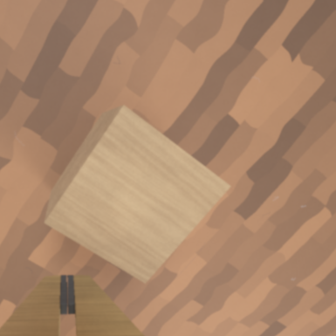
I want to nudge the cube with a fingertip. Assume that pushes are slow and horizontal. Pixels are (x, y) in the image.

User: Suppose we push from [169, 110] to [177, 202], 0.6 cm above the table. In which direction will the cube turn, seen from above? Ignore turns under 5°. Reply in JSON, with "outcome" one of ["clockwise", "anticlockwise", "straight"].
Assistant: {"outcome": "clockwise"}
